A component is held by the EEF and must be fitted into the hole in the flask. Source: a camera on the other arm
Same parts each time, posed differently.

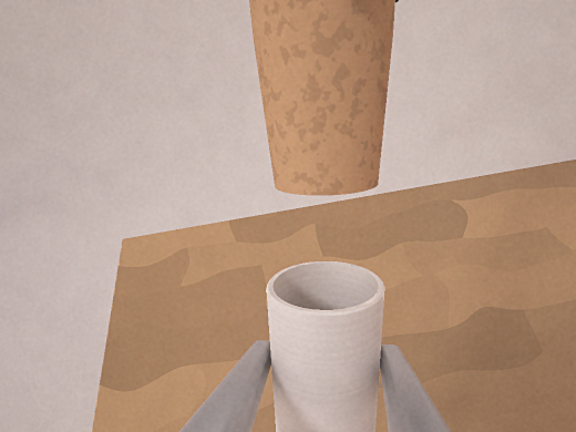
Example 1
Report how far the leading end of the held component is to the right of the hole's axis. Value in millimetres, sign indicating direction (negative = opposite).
0.2
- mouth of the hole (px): (325, 283)
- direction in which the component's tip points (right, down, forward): [0.03, 0.92, 0.38]

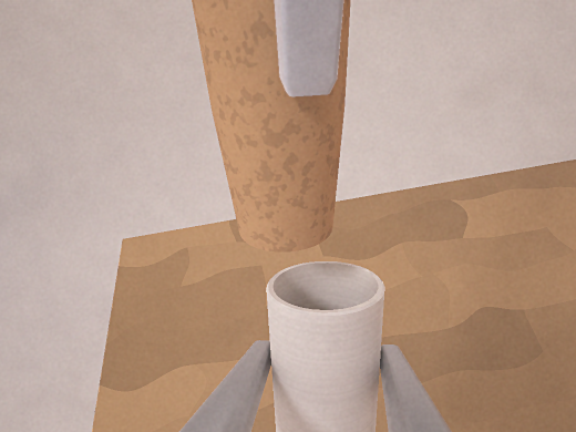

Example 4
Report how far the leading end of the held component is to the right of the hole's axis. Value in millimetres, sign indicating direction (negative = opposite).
-7.5
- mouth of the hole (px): (325, 283)
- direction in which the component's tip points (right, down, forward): [0.01, 0.82, 0.57]

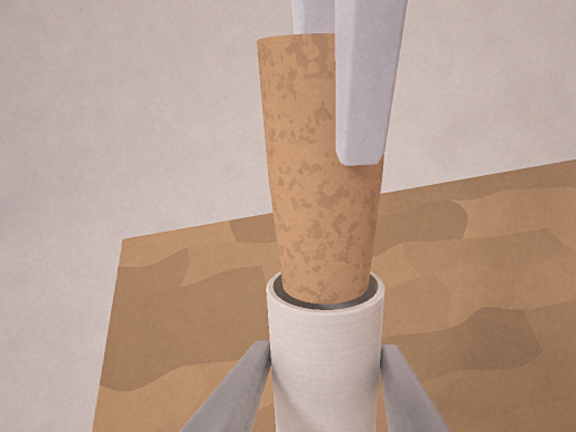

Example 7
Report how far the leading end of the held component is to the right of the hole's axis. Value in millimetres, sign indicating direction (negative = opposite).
0.0
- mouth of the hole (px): (325, 283)
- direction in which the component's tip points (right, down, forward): [0.01, 0.91, 0.41]

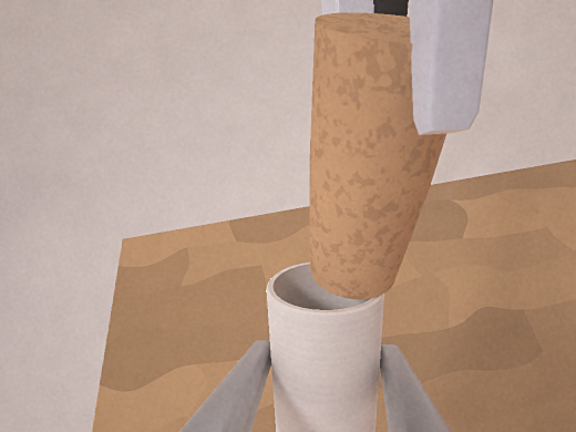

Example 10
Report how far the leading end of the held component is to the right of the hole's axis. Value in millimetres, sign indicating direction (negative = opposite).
5.6
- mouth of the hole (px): (325, 283)
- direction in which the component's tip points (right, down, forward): [-0.07, 0.77, 0.64]

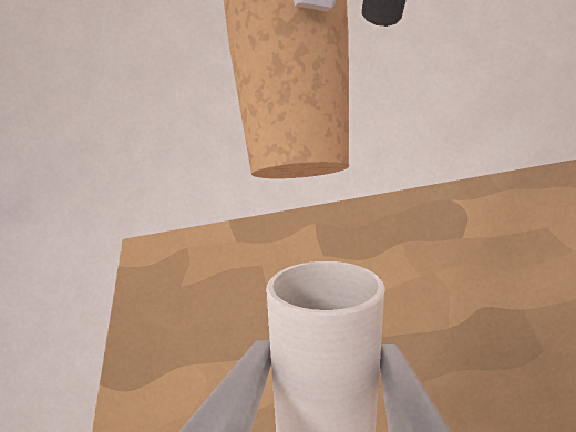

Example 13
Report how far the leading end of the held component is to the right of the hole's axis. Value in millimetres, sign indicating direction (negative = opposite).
-4.6
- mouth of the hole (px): (325, 283)
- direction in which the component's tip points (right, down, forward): [0.09, 0.99, 0.09]

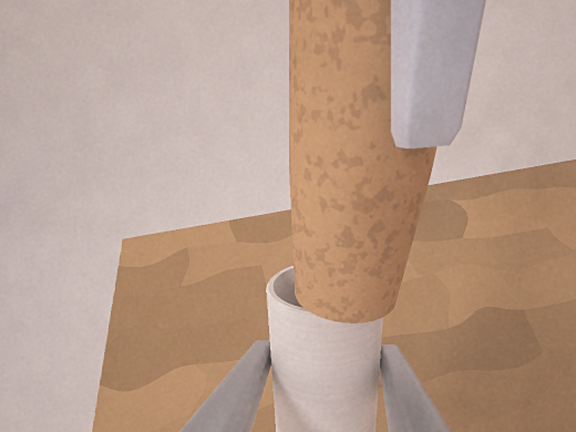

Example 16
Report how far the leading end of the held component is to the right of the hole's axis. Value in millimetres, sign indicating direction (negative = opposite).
3.8
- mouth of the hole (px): (325, 283)
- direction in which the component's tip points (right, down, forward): [-0.06, 0.88, 0.47]

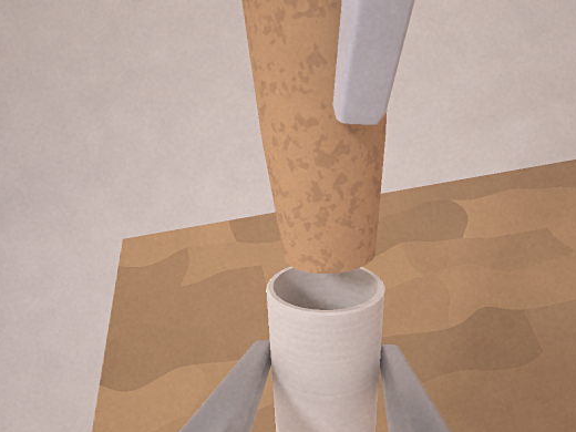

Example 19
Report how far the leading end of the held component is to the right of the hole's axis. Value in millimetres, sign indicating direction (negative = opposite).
0.8
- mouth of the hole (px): (325, 283)
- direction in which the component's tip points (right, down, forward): [0.06, 0.89, 0.45]
